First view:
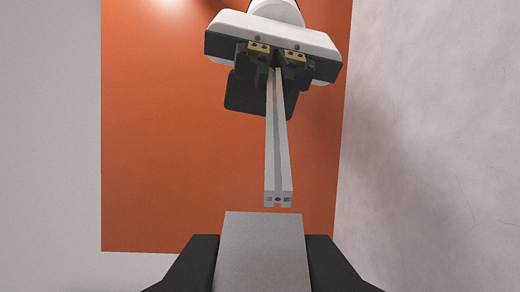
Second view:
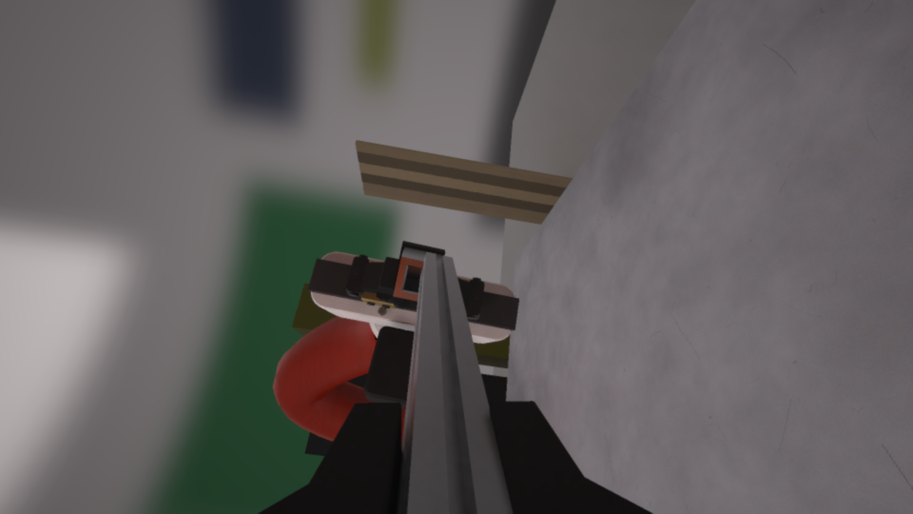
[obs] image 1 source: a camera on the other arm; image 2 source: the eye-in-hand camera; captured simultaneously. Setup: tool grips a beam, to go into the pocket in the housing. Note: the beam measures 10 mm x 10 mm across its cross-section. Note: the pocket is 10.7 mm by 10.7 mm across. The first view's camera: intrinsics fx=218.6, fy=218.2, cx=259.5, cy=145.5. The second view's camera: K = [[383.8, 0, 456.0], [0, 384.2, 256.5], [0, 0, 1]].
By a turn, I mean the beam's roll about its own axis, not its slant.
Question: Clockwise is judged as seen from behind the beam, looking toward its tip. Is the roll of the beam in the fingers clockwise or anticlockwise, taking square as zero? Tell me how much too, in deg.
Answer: Clockwise, 12 degrees
